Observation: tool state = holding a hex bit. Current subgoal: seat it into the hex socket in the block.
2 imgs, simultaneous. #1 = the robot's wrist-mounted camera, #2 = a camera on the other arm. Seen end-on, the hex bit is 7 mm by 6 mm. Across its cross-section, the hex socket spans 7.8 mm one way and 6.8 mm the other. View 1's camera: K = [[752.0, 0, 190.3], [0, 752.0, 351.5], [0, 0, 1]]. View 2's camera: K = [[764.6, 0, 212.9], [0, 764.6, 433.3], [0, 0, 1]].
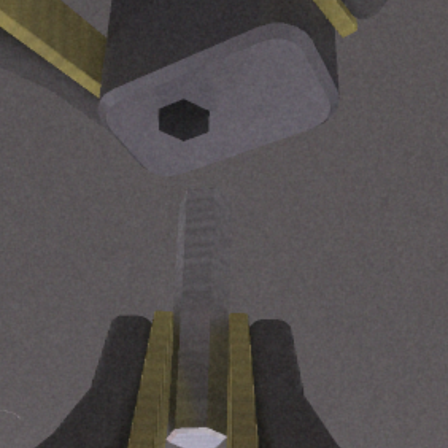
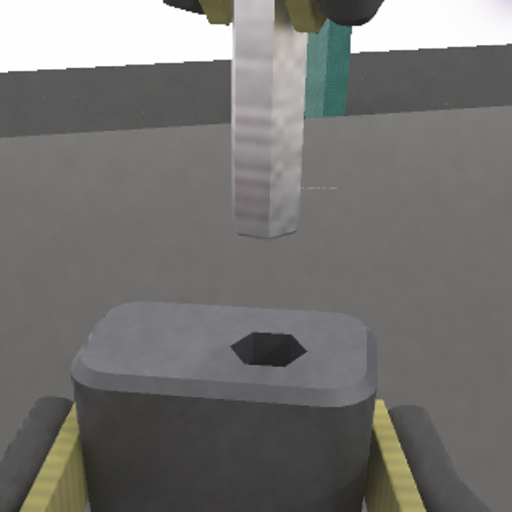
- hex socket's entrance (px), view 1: (183, 120)
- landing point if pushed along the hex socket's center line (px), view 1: (207, 139)
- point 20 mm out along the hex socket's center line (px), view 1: (176, 244)
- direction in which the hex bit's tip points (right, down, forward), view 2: [0.02, 0.82, 0.57]
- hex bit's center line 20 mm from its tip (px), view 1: (200, 335)
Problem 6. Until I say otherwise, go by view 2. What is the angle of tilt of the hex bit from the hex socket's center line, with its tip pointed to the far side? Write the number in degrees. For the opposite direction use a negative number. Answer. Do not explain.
0.0
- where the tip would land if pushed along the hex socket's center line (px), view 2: (262, 327)
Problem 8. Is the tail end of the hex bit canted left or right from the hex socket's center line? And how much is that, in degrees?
0.0 degrees
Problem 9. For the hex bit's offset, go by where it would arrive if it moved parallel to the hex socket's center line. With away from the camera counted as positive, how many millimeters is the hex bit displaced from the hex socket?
4.7 mm
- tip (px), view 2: (264, 229)
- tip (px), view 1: (205, 201)
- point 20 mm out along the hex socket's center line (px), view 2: (274, 141)
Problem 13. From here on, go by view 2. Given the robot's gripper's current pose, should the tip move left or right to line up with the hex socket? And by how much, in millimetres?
0.7 mm right
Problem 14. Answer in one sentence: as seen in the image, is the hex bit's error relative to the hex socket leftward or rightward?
Its error is leftward.
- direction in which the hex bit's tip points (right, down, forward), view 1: [0.04, -0.89, 0.45]
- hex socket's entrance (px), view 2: (268, 348)
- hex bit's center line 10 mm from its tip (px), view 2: (266, 120)
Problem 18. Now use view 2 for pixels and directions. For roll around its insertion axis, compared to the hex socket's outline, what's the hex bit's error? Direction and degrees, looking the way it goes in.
Clockwise 17.4°
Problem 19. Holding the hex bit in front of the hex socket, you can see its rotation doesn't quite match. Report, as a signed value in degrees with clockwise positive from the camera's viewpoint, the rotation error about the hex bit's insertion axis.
+17.4 degrees
